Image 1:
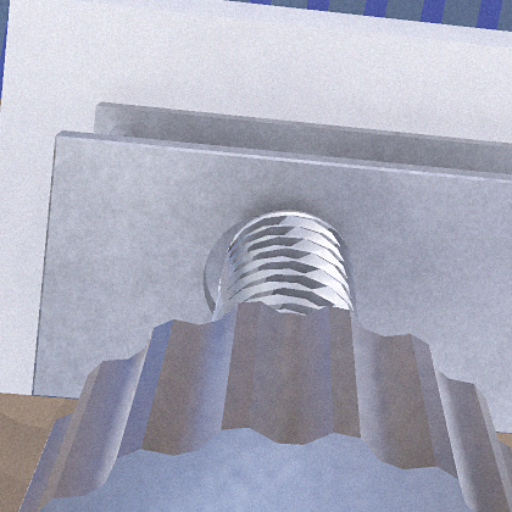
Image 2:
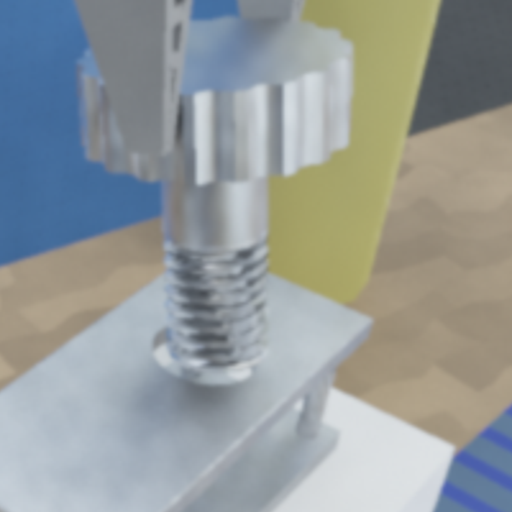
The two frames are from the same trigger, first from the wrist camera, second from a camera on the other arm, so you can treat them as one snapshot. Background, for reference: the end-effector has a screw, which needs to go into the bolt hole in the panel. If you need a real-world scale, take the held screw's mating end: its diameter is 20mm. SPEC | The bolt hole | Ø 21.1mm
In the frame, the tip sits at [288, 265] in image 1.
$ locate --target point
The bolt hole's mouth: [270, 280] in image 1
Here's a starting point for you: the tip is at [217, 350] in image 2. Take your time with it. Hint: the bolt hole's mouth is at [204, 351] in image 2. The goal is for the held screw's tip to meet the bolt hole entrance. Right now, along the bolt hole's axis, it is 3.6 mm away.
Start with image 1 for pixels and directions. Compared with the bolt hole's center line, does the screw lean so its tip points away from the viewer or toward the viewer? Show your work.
Tip at [288, 265]
30 mm back along its center line: [282, 401]
If it were straight, that would be at [295, 351]
The difference has a component of 52.0 px away from the viewer
At about 8.23 px/mm, that's 52.0 / 8.23 = 6.3 mm
Its rear end leans asin(6.3 / 30) = 12° that way, so its tip points toward the viewer
So: toward

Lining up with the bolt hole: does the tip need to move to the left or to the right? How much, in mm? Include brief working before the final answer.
Tip at [288, 265], bolt hole at [270, 280]
Gap along the axis ≈ 3.6 mm
Pushed straight in, it lands at [287, 257]
Its miss has a component of 18.2 px to the right
Scale that way ≈ 6.38 px/mm
Offset = 18.2 / 6.38 = 2.9 mm
So: 2.9 mm left

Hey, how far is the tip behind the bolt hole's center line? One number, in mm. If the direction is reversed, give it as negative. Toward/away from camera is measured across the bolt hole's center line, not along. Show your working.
Image 1: tip at [288, 265], bolt hole at [270, 280]
Image 2: tip at [217, 350], bolt hole at [204, 351]
Let g be the gap along the axis, d the offset away from image 1's camera, and s the offset to the right in image 1
s ≈ 2.9 mm
In image 1 it looks -2.1 mm out along the axis: 0.34 g + 0.94 d - 0.03 s = -2.1
In image 2 it looks 0.7 mm out along the axis: 0.8 g + 0.16 d - 0.57 s = 0.7
Solving: g = 3.6 mm, d = -3.5 mm
So: -3.5

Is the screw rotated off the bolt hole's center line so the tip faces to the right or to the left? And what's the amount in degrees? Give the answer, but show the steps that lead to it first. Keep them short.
Tip at [288, 265]
30 mm back along its center line: [282, 401]
If it were straight, that would be at [295, 351]
The difference has a component of 16.0 px to the left
At about 8.52 px/mm, that's 16.0 / 8.52 = 1.9 mm
Its rear end leans asin(1.9 / 30) = 4° that way, so its tip points to the right
So: 4 deg right
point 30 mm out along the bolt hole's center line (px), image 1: [272, 367]
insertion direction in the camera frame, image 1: [-0.05, -0.07, 1.00]
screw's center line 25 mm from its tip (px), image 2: [215, 236]
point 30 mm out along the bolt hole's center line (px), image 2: [228, 228]
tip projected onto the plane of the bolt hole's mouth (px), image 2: [214, 365]

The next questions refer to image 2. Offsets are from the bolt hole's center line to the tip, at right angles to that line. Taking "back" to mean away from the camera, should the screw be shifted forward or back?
back

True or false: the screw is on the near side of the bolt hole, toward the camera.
True
